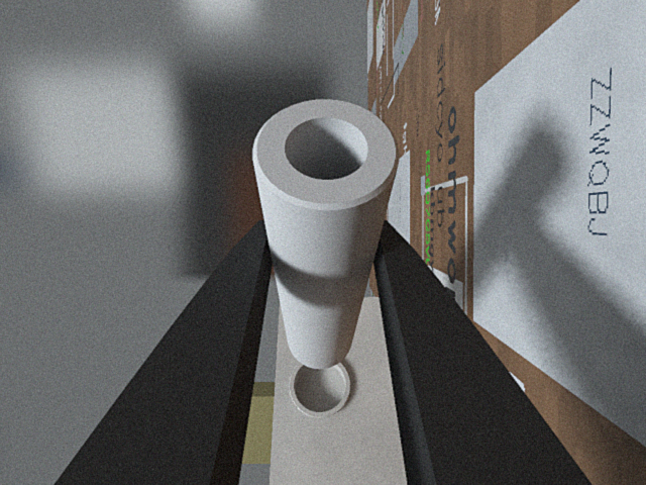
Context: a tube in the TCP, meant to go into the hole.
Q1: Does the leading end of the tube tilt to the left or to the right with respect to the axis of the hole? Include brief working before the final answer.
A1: Leading end at [320, 335]
50 mm back along its center line: [321, 296]
If it were straight, that would be at [315, 296]
The difference has a component of 5.6 px to the right
At about 2.55 px/mm, that's 5.6 / 2.55 = 2.2 mm
Its rear end leans asin(2.2 / 50) = 3° that way, so its leading end points to the left
Answer: Left
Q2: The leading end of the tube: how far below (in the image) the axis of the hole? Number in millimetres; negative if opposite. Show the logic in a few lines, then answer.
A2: Leading end at [320, 335], hole at [319, 384]
Gap along the axis ≈ 82.7 mm
Pushed straight in, it lands at [324, 374]
Its miss has a component of 10.1 px toward the top of the picture
Scale that way ≈ 1.55 px/mm
Offset = 10.1 / 1.55 = 6.5 mm
Answer: -6.5
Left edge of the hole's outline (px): [293, 384]
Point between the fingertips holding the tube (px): [322, 237]
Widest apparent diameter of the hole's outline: 54 px
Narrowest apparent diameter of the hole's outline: 52 px
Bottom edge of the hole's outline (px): [319, 412]
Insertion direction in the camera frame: [0.03, 0.50, 0.86]
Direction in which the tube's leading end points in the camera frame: [-0.02, 0.51, 0.86]
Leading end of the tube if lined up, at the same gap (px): [313, 348]
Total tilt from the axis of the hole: 3 degrees
